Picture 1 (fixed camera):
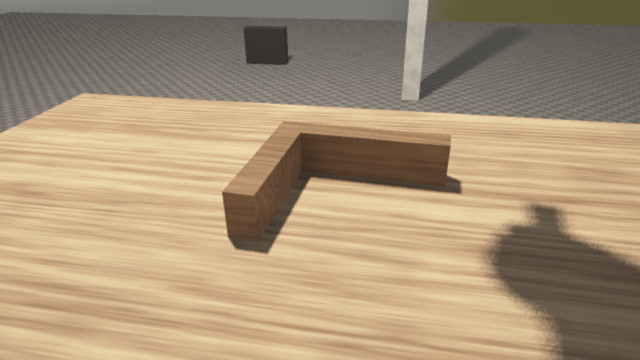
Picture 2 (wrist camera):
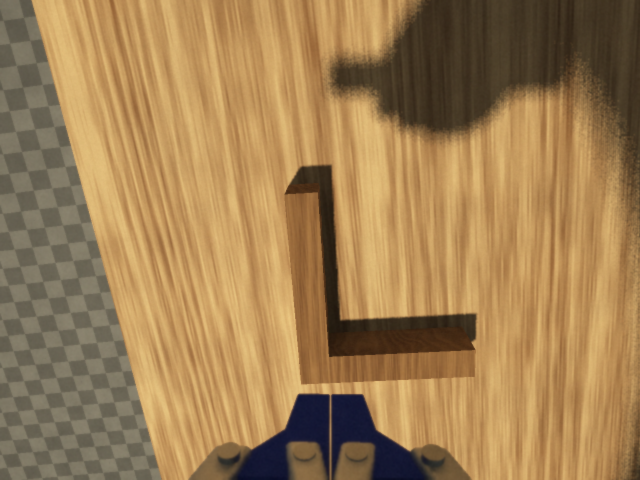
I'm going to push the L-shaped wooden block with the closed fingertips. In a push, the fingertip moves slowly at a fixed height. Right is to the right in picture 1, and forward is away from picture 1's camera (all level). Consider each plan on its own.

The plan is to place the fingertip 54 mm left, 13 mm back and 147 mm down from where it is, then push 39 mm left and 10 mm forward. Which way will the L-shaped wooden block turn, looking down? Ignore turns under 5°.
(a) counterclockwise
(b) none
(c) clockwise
c

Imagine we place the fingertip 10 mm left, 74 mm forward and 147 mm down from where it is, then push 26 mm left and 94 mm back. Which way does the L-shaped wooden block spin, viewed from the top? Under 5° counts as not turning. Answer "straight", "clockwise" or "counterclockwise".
clockwise

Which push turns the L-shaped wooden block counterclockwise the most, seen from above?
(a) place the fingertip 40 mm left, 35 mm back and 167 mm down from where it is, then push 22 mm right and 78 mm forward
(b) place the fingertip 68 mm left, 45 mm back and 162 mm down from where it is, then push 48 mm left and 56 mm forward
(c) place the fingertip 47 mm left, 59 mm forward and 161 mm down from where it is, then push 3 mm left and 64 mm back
(a)

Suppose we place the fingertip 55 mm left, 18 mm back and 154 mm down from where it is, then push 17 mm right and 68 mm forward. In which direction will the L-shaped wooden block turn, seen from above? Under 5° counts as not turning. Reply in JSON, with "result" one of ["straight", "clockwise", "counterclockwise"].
{"result": "straight"}

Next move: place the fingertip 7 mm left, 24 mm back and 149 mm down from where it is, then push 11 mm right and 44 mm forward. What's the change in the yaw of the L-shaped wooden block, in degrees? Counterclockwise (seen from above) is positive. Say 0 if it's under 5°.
20

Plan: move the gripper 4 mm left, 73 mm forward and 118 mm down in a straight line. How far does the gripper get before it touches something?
All the way

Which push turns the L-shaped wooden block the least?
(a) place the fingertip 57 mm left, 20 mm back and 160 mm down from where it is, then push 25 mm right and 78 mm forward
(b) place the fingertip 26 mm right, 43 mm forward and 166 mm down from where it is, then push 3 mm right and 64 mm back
(a)
